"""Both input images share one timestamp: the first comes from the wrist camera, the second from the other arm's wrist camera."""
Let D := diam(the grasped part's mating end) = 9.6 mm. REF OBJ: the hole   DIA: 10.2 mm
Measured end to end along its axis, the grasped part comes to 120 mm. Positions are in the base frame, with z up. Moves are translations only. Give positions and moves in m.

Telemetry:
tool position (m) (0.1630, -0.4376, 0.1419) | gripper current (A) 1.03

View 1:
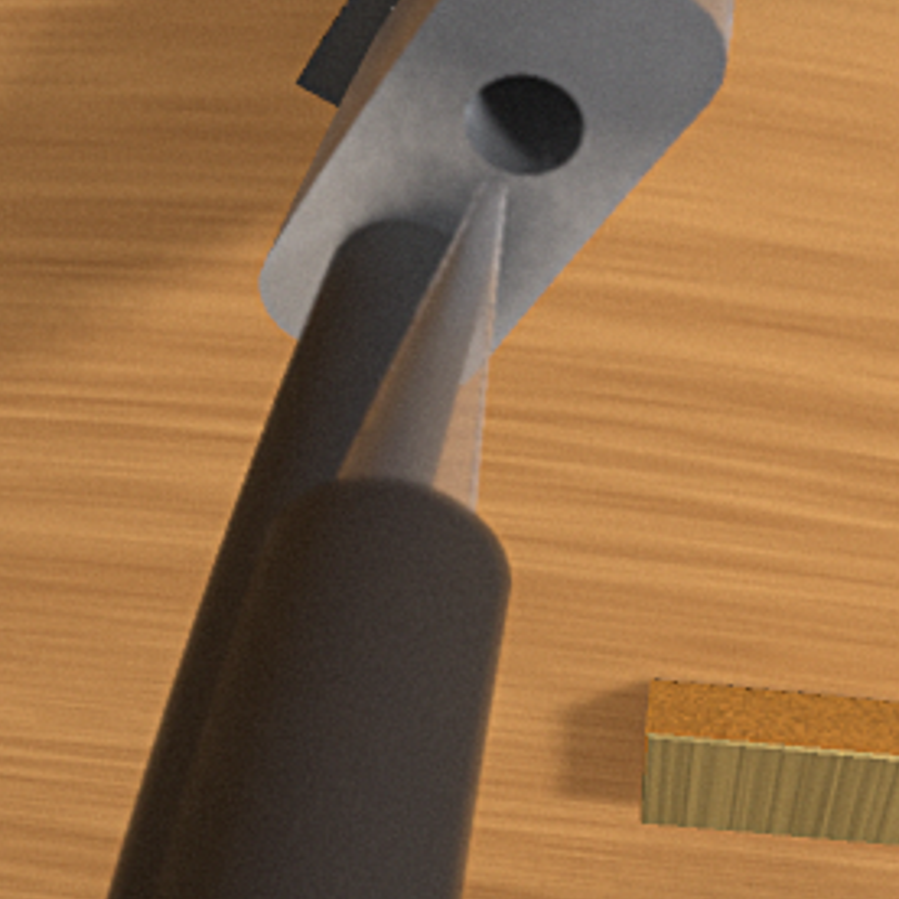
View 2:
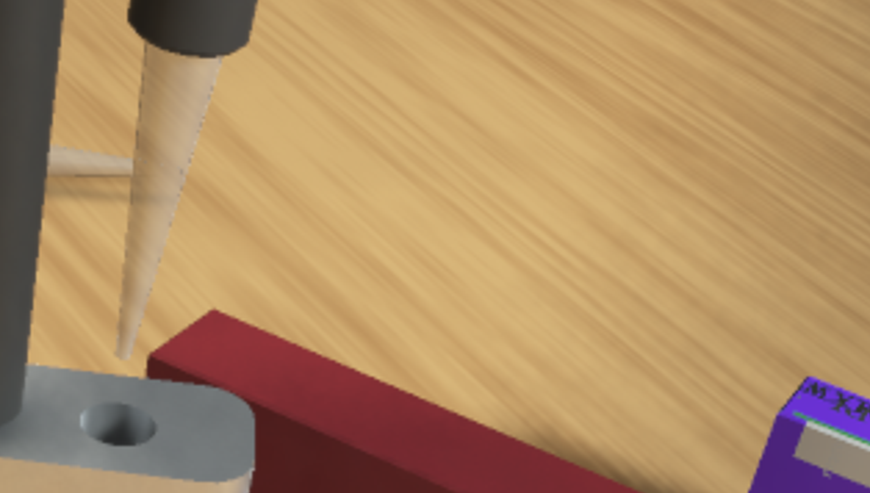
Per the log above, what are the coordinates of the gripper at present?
(0.1630, -0.4376, 0.1419)
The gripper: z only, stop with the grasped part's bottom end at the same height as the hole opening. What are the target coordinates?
(0.1630, -0.4376, 0.1319)
